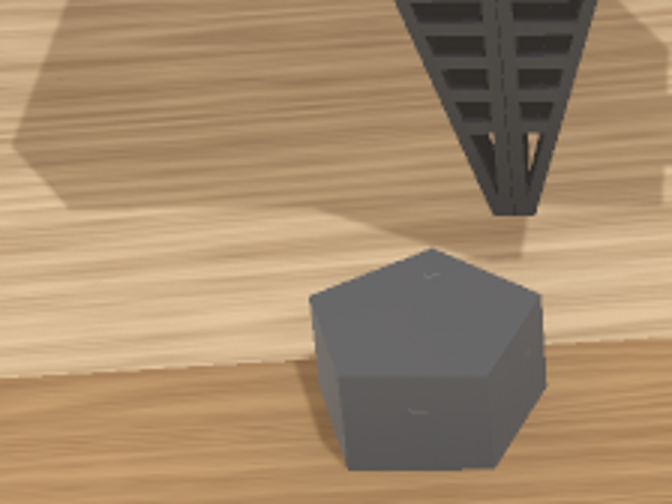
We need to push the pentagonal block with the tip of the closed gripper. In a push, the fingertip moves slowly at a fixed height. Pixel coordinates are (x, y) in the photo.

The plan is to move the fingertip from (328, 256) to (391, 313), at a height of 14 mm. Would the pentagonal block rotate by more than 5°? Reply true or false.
false
